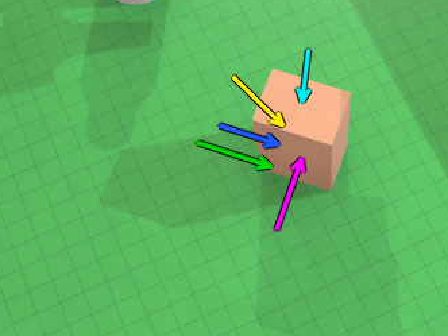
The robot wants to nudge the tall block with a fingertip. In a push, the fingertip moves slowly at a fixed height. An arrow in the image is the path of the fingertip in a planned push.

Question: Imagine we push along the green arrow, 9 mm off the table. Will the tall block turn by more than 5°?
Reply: Yes
